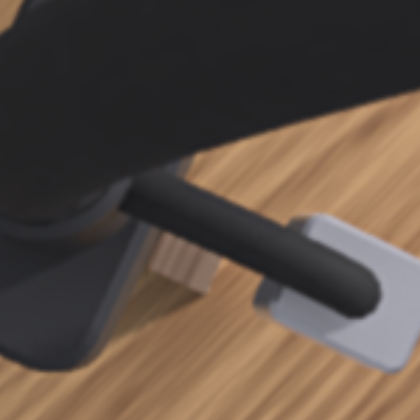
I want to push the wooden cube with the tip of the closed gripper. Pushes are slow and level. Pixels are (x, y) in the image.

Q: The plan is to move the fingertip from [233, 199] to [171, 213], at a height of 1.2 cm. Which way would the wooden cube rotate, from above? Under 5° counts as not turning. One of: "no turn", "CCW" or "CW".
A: CCW
